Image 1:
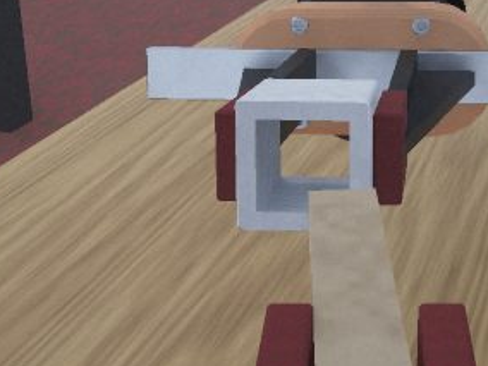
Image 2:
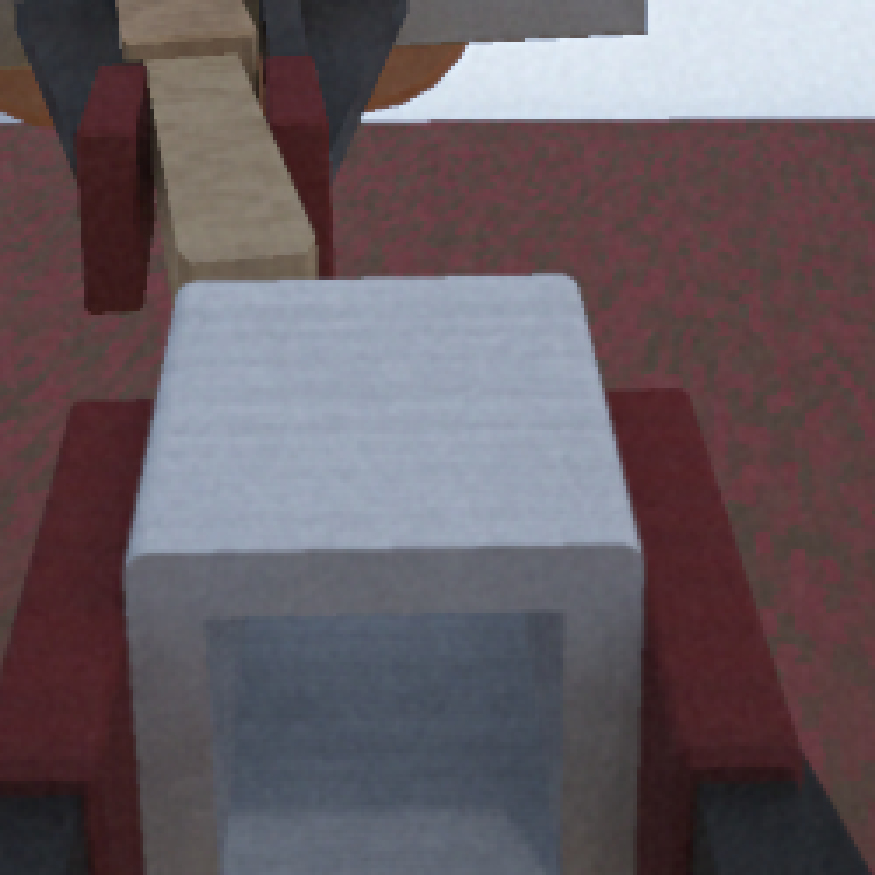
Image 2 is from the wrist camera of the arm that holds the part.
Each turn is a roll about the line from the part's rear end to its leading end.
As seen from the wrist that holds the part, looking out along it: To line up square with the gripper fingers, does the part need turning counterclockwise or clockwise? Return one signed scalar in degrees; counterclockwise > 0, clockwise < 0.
0
